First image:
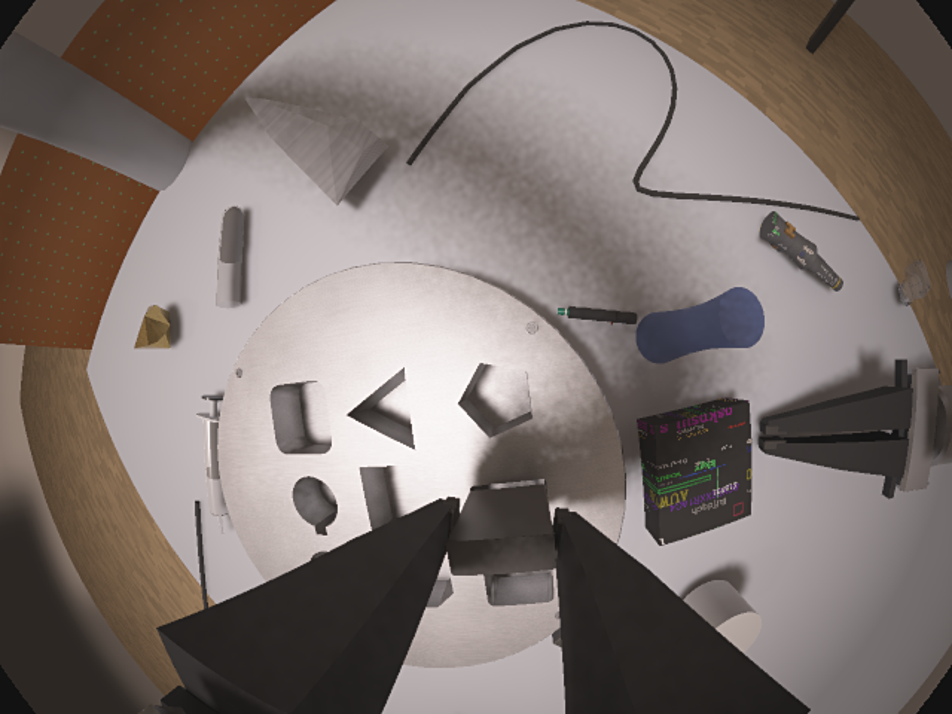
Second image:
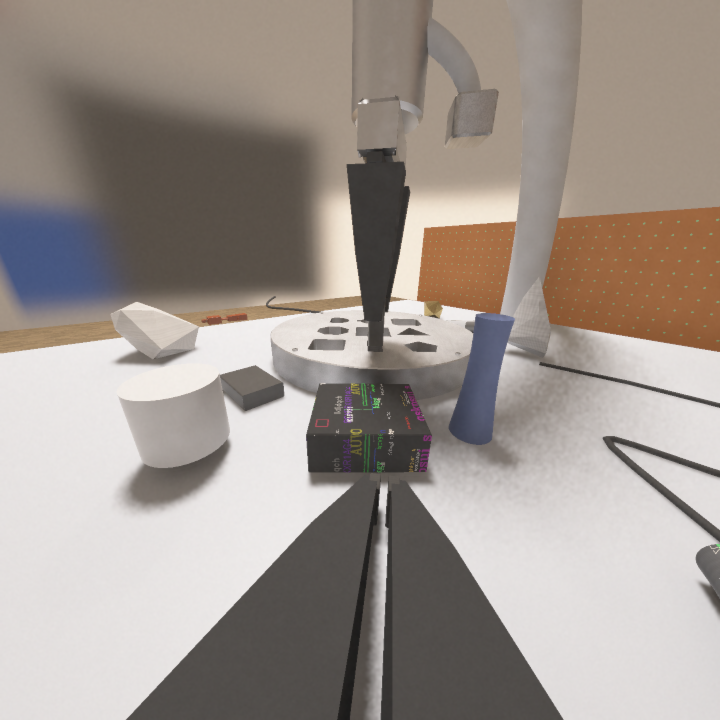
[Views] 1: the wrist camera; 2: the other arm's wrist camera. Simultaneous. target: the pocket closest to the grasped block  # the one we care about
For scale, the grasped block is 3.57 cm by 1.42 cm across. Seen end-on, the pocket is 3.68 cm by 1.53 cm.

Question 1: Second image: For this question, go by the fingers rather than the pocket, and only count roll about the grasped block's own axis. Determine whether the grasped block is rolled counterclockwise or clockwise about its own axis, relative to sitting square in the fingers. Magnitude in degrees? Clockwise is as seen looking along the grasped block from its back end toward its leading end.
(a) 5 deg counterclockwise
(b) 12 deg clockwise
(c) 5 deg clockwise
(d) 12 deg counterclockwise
d
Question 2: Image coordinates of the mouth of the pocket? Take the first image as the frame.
[509, 497]
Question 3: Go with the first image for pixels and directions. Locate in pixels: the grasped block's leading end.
[508, 501]
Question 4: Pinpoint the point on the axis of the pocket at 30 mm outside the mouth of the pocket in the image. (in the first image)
[506, 523]
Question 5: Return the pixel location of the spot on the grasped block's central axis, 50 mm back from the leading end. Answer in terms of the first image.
[501, 554]
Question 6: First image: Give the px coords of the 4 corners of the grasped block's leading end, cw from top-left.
[468, 490], [545, 483], [547, 511], [472, 518]
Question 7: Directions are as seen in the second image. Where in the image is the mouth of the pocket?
[374, 345]
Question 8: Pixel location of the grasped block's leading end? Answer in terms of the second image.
[374, 340]
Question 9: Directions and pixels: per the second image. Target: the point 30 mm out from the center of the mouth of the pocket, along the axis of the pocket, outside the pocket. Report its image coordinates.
[376, 316]
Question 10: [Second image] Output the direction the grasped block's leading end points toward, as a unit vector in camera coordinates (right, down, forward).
[-0.02, 0.93, 0.37]
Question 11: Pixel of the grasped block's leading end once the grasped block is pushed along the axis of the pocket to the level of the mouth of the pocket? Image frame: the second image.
[374, 345]
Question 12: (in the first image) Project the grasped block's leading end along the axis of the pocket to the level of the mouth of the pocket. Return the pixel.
[508, 497]
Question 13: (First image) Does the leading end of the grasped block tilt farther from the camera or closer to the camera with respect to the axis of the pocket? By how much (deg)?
0 deg
